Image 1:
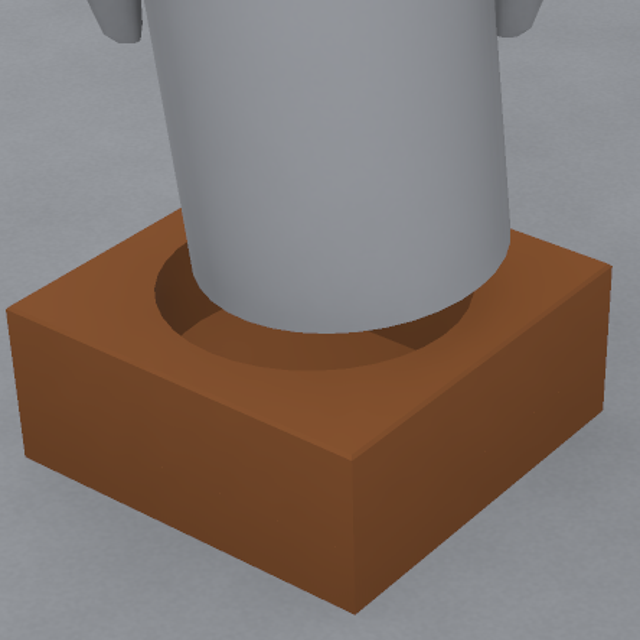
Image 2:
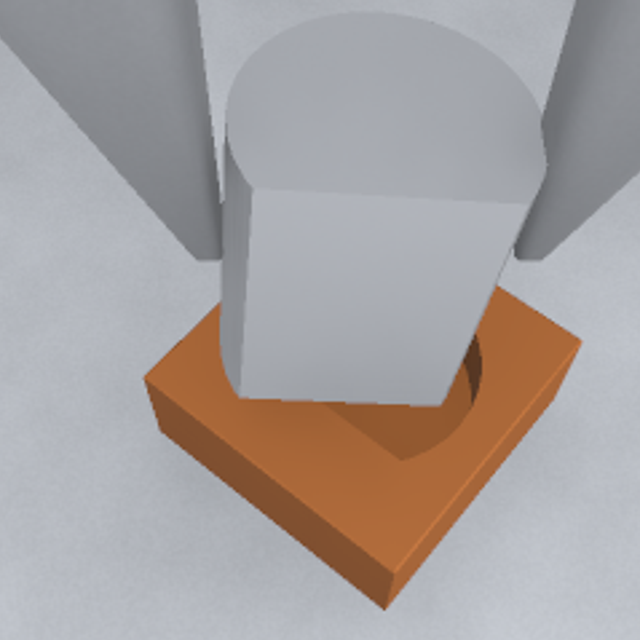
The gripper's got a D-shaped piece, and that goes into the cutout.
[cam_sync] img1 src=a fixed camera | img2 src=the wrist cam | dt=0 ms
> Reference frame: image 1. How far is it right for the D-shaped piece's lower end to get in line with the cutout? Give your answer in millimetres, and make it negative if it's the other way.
-4
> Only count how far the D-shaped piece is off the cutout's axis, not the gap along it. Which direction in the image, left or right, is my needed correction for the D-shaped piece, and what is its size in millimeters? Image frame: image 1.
Left, 4 mm
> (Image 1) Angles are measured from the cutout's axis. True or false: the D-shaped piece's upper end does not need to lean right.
false
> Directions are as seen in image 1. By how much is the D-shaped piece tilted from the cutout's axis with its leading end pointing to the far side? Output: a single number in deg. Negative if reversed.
2
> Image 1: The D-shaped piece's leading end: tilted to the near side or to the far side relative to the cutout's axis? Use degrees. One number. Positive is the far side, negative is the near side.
2
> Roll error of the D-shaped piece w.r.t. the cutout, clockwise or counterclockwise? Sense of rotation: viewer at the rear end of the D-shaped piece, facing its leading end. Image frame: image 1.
Counterclockwise
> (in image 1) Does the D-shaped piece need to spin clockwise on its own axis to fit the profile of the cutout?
Yes
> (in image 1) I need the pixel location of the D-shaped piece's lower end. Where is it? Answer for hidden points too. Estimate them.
(351,243)
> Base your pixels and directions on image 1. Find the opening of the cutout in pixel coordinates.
(314,284)
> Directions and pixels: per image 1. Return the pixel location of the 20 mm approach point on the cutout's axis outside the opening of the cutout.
(310,132)
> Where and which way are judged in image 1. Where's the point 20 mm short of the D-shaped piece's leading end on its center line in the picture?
(332,91)
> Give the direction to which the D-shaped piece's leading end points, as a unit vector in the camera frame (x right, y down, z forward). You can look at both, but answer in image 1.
[0.07, 0.77, 0.63]
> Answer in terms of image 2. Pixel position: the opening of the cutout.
(365,357)
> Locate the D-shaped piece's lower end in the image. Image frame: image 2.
(339,342)
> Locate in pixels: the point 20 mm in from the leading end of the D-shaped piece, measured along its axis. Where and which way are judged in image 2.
(356,268)
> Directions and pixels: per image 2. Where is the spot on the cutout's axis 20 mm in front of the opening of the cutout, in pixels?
(372,291)
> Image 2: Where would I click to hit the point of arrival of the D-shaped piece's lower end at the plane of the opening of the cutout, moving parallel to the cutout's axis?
(338,358)
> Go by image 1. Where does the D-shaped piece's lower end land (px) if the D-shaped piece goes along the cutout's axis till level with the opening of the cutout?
(351,282)
